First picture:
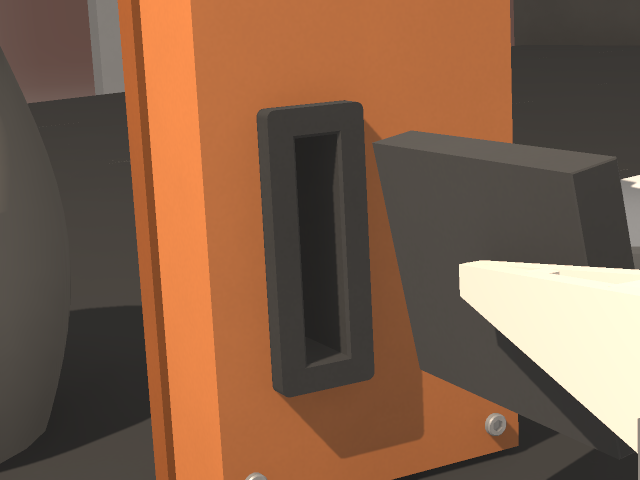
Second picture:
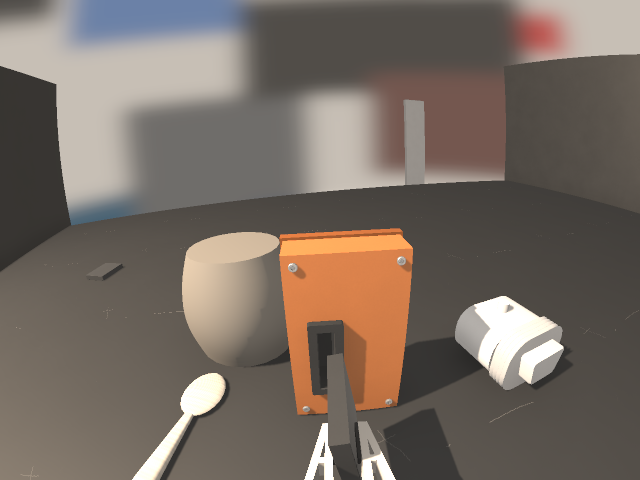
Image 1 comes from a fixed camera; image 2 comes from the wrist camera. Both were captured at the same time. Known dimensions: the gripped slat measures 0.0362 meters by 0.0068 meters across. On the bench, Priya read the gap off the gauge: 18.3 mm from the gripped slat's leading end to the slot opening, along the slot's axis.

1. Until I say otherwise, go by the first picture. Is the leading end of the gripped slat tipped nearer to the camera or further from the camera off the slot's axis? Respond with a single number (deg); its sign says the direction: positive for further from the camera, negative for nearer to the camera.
3
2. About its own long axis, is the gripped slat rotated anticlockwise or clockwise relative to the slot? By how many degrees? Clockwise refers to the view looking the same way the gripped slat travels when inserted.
Anticlockwise, 10°
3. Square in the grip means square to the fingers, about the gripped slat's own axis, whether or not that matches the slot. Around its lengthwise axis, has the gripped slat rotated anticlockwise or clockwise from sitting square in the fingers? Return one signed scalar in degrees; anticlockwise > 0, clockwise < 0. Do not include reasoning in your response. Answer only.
10
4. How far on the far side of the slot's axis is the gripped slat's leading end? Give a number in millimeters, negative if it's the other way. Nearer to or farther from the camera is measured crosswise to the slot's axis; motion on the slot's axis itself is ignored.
4.6
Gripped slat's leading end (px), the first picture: (415,251)
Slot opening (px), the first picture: (323,250)
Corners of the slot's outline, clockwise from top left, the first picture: (295,138), (338,134), (348,356), (308,364)
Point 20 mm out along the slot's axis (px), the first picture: (388,272)
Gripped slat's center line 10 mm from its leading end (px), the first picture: (449,261)
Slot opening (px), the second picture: (327,363)
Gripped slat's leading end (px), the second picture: (342,383)
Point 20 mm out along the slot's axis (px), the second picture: (329,390)
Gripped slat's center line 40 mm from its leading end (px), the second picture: (347,454)
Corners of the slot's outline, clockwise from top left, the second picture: (317,334), (333,333), (335,387), (321,388)
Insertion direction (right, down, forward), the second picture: [-0.04, -0.31, 0.95]
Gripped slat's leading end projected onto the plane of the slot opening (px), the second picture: (338,359)
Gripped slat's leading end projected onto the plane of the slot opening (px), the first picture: (353,233)
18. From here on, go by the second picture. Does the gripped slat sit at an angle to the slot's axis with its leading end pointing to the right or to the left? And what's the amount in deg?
Right, 3°
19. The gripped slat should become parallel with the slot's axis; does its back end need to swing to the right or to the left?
Right
